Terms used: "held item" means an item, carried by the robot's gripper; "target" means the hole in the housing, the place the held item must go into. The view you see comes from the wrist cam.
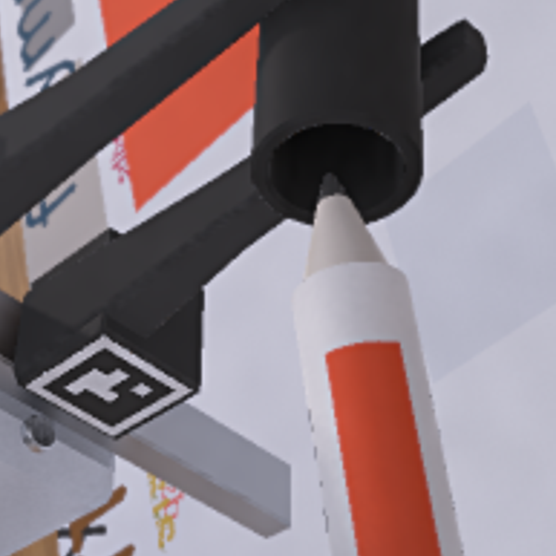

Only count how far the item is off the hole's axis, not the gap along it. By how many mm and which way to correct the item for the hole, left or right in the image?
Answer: 0.7 mm right

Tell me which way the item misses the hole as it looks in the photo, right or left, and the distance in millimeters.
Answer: Left, 0.7 millimeters

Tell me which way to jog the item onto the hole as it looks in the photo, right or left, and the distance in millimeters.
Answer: Right, 0.7 millimeters

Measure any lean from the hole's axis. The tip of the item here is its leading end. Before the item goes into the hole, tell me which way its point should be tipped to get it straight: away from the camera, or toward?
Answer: Away

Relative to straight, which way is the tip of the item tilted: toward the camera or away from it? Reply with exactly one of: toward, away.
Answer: toward

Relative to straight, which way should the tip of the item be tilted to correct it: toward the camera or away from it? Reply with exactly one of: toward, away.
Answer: away

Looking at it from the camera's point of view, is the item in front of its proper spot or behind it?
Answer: front

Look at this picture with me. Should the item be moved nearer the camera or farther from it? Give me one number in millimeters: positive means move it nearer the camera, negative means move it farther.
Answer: -1.6 mm

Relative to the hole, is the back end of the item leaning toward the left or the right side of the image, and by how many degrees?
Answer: Toward the right side, 9.3 degrees

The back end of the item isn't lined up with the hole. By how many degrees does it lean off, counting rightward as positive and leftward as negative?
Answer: +9.3°
